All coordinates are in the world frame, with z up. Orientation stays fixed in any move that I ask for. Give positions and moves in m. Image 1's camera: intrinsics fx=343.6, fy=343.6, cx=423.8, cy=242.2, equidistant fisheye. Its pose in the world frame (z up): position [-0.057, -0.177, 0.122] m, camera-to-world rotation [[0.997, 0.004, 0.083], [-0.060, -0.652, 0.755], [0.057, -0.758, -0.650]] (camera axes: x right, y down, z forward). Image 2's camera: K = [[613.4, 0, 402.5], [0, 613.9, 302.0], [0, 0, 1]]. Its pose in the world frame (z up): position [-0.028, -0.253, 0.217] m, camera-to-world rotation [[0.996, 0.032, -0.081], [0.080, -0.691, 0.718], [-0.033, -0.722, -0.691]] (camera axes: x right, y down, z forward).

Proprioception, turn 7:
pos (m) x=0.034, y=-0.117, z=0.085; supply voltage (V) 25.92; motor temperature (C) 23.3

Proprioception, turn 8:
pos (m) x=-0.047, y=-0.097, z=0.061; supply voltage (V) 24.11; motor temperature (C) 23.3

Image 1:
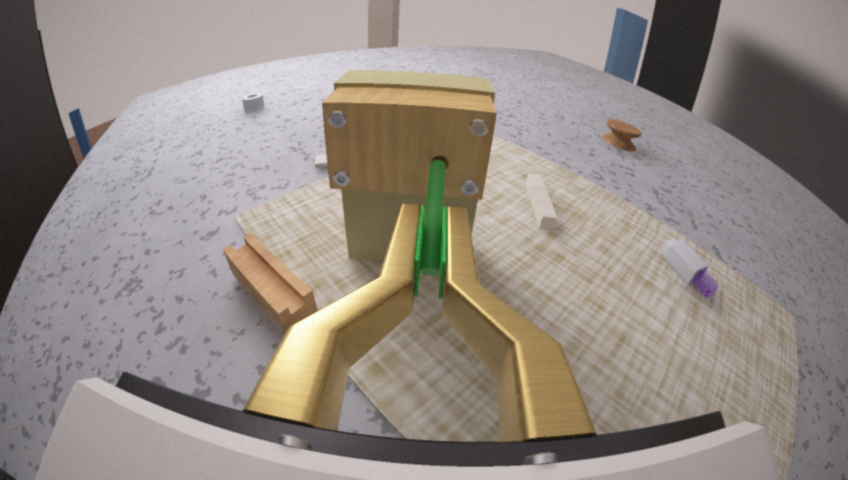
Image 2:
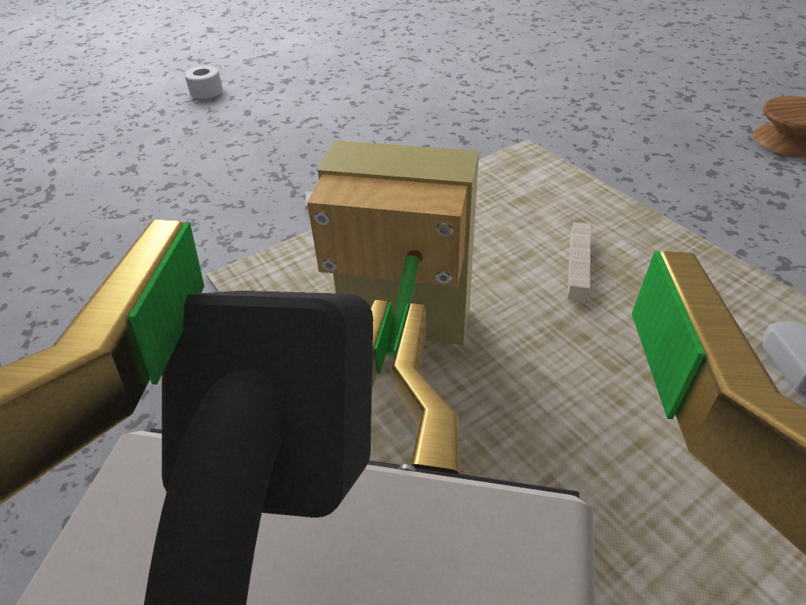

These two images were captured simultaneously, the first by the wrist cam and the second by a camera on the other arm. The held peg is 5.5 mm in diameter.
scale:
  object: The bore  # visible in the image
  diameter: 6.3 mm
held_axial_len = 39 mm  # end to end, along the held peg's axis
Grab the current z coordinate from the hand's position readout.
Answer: 0.061 m

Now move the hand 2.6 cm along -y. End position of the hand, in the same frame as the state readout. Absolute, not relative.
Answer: x=-0.047, y=-0.123, z=0.061

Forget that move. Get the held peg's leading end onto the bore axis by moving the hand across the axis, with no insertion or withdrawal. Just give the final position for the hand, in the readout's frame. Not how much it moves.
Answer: x=-0.046, y=-0.097, z=0.061
